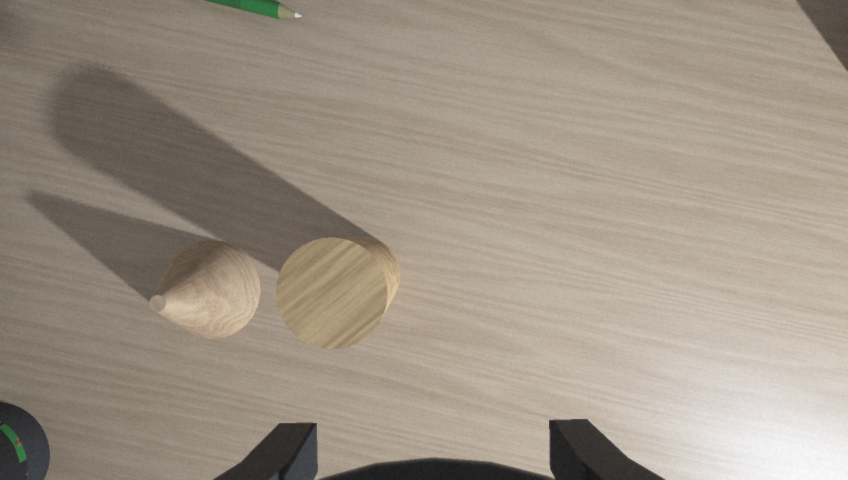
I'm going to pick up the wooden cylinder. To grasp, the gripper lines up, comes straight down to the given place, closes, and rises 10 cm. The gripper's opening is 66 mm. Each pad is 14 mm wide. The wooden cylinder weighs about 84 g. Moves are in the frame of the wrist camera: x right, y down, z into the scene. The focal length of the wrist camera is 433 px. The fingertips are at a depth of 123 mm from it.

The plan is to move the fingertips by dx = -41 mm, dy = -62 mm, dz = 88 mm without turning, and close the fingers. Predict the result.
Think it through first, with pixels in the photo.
Open fingertips: (278, 234) and (413, 231)
Their height above the table: 51 mm
Way in: clear.
The fingers overlap it by 31 mm from their tips.
They meet a corner or a slope.
That's too steep for friction to hold.
Answer: It slips out as the fingers close.

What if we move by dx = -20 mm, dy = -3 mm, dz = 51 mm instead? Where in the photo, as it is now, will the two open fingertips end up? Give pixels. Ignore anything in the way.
(297, 379) and (461, 376)

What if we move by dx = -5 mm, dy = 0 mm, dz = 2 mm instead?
(301, 444) and (530, 441)

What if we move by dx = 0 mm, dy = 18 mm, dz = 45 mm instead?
(346, 437) and (515, 435)

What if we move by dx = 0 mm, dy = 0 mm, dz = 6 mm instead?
(322, 437) and (543, 434)
